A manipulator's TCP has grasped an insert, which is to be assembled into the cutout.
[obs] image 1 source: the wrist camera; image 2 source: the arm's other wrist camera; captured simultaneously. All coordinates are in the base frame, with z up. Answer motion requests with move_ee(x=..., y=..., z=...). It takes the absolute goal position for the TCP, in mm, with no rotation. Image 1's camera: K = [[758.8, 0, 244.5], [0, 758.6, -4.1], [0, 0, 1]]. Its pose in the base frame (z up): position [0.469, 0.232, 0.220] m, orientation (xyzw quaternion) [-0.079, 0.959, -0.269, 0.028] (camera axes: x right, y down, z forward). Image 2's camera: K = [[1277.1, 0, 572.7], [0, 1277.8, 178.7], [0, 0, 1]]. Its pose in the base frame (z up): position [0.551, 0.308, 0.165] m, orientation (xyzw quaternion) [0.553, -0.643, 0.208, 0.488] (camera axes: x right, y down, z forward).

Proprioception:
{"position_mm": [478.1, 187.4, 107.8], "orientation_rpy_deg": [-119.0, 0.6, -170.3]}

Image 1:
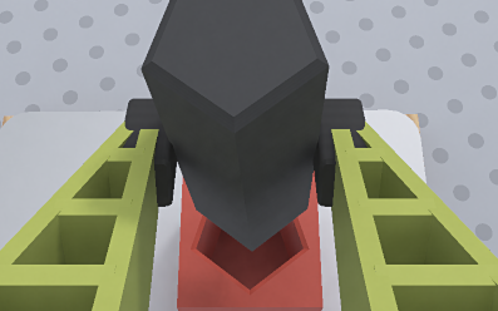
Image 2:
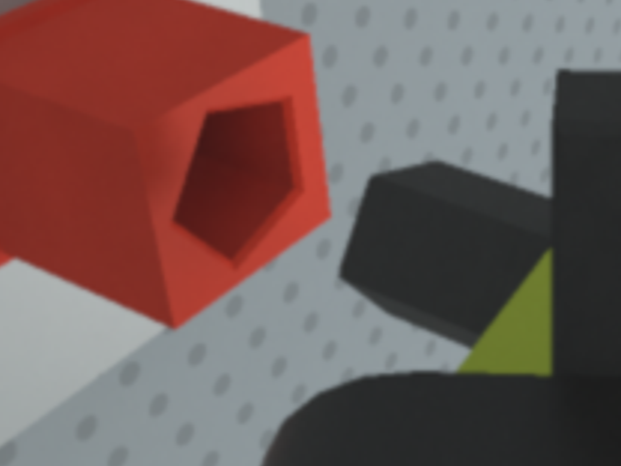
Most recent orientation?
[-119.0, 0.6, -170.3]
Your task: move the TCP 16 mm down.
move_ee(x=478.1, y=187.4, z=91.8)
